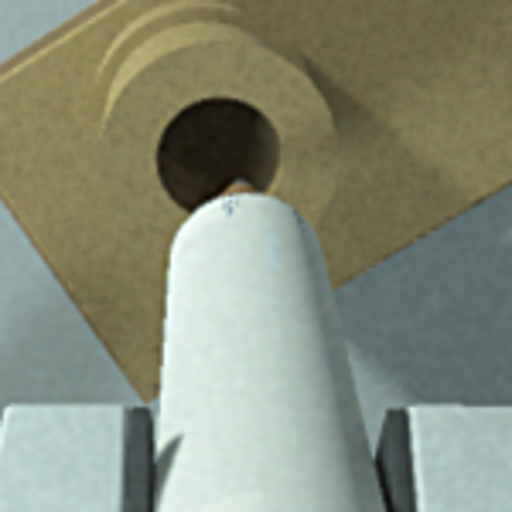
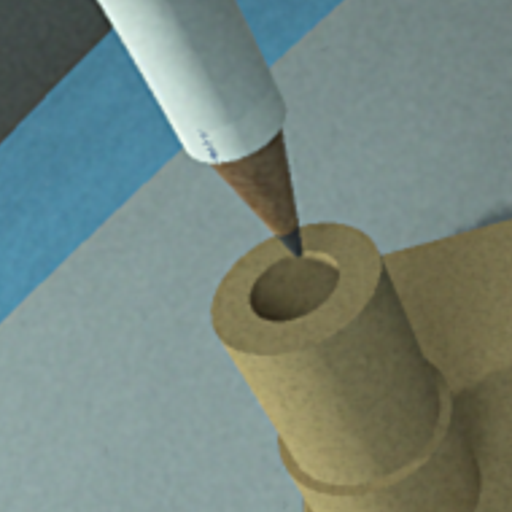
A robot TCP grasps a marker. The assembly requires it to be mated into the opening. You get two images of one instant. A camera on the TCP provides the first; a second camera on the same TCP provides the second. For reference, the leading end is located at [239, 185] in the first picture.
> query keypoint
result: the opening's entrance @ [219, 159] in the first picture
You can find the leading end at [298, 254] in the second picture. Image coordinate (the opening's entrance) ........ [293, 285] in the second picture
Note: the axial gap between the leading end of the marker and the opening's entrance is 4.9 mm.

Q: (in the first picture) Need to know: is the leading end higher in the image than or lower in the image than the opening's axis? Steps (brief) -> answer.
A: Leading end at [239, 185], opening at [219, 159]
Gap along the axis ≈ 4.9 mm
Pushed straight in, it lands at [236, 177]
Its miss has a component of 18.3 px toward the bottom of the picture
Scale that way ≈ 8.79 px/mm
Offset = 18.3 / 8.79 = 2.1 mm
Answer: Lower
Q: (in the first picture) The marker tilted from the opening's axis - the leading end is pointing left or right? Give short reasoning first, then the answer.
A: Leading end at [239, 185]
50 mm back along its center line: [257, 392]
If it were straight, that would be at [297, 325]
The difference has a component of 38.1 px left
At about 14.22 px/mm, that's 38.1 / 14.22 = 2.7 mm
Its tail end leans asin(2.7 / 50) = 3° that way, so its leading end points right
Answer: Right
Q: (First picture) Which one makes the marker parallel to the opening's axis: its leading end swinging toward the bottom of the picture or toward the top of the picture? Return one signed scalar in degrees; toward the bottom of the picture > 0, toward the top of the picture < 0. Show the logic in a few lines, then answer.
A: Leading end at [239, 185]
50 mm back along its center line: [257, 392]
If it were straight, that would be at [297, 325]
The difference has a component of 68.2 px toward the bottom of the picture
At about 13.42 px/mm, that's 68.2 / 13.42 = 5.1 mm
Its tail end leans asin(5.1 / 50) = 6° that way, so its leading end points toward the top of the picture
Answer: 6
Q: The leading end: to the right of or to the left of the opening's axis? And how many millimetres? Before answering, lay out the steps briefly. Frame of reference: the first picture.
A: Leading end at [239, 185], opening at [219, 159]
Gap along the axis ≈ 4.9 mm
Pushed straight in, it lands at [236, 177]
Its miss has a component of 16.7 px right
Scale that way ≈ 9.04 px/mm
Offset = 16.7 / 9.04 = 1.8 mm
Answer: 1.8 mm right
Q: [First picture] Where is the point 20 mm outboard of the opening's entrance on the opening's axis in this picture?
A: [233, 195]
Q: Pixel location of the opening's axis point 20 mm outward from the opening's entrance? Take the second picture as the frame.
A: [236, 181]
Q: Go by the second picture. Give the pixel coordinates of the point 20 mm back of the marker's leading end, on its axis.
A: [248, 151]
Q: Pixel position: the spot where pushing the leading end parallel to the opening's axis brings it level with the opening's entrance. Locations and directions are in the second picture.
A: [311, 278]
